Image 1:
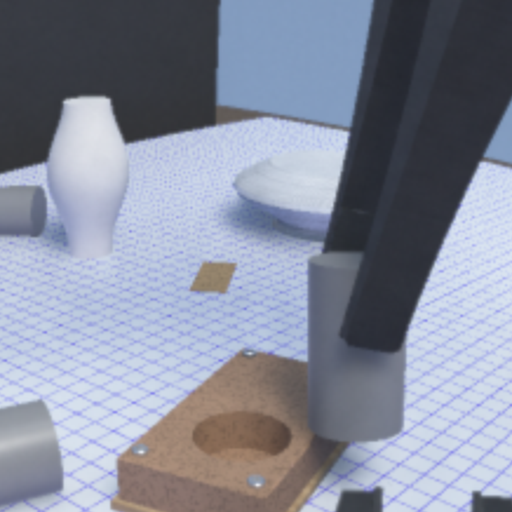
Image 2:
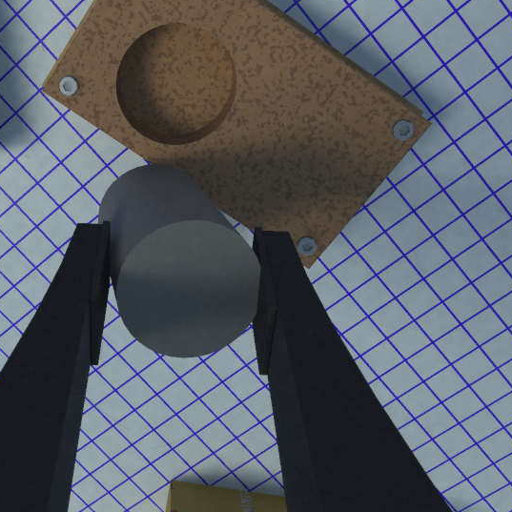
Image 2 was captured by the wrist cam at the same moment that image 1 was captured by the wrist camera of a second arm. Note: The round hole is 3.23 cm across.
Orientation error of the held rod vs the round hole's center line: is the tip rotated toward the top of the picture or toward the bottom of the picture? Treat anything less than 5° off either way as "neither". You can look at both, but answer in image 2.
neither

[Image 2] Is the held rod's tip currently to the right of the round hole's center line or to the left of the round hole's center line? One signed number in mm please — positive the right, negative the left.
-5.1

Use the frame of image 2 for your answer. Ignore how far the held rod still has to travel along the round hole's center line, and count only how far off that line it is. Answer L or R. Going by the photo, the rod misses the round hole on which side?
L

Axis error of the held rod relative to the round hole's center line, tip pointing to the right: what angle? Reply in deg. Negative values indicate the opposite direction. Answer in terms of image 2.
-10

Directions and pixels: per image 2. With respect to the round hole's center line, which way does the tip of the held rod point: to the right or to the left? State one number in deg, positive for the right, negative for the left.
-10

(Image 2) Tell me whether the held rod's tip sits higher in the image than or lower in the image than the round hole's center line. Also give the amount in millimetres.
Lower, 36.1 mm

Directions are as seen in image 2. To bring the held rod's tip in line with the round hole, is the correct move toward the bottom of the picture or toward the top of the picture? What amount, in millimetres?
Up, 36.1 mm
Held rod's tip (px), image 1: (355, 425)
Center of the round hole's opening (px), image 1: (242, 435)
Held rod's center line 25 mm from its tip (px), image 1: (357, 350)
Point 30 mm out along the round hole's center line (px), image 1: (244, 350)
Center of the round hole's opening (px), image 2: (175, 85)
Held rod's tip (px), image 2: (153, 218)
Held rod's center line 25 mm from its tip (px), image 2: (167, 246)
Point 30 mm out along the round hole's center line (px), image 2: (176, 102)
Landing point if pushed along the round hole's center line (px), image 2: (153, 213)
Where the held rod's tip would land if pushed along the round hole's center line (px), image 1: (354, 437)
